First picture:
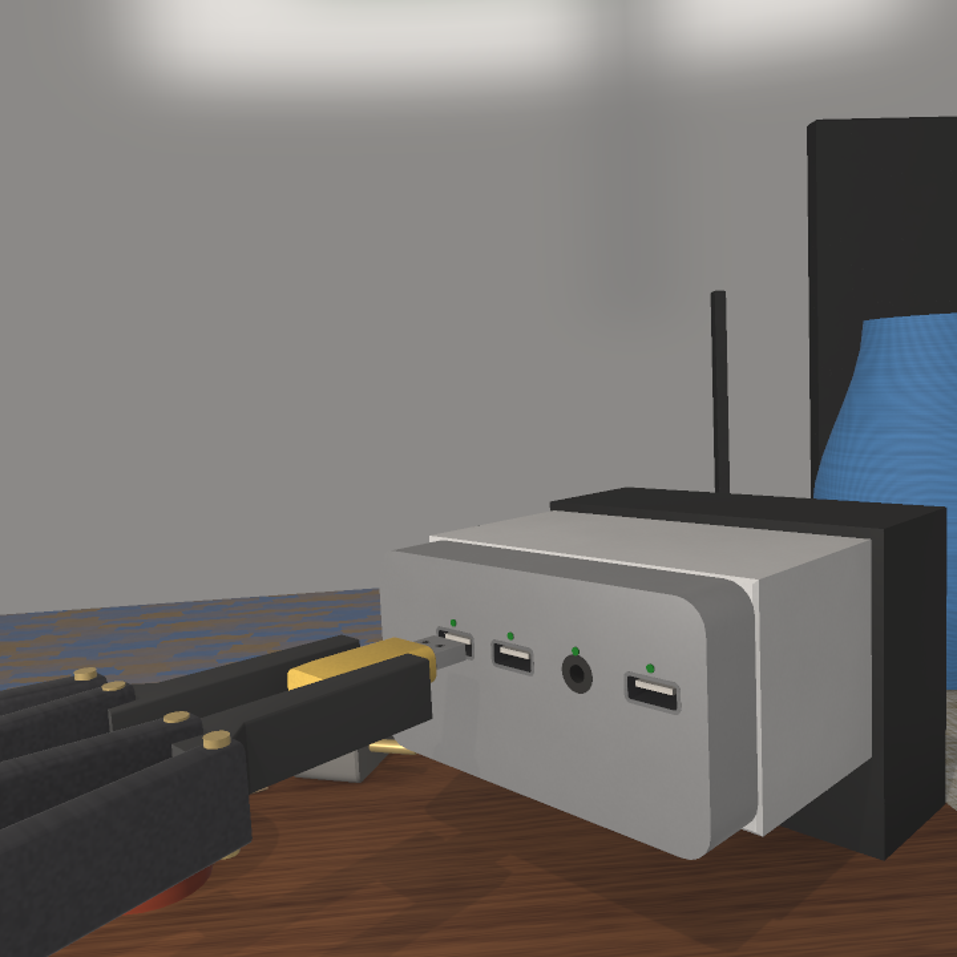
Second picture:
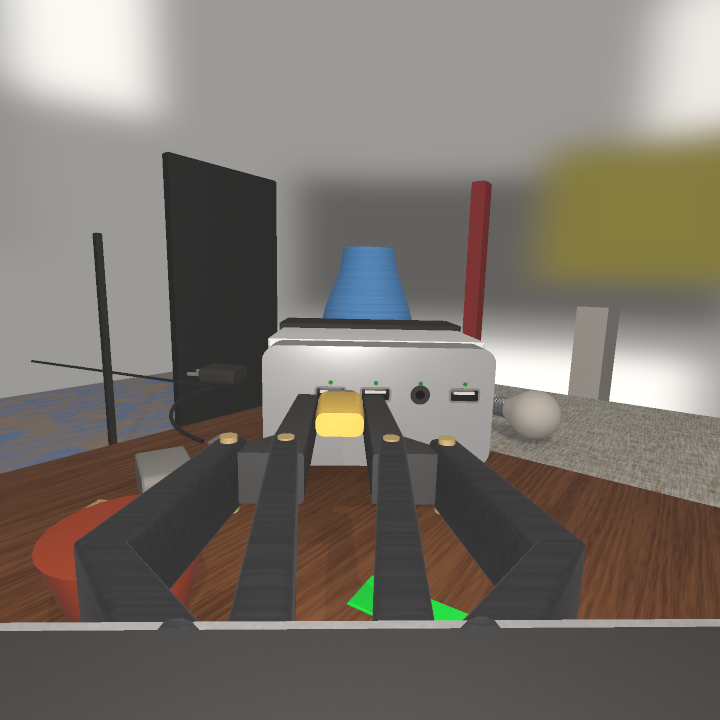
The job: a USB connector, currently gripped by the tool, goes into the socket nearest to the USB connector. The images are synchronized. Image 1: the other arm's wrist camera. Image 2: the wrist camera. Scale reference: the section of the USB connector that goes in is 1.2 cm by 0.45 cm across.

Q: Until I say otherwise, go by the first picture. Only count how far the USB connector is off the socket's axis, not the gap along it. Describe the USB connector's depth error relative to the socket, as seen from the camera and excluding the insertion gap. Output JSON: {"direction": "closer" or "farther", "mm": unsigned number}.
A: {"direction": "closer", "mm": 5}

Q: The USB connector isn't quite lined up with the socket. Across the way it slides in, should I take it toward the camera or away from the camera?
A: away

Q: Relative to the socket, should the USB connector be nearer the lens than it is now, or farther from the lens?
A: Farther
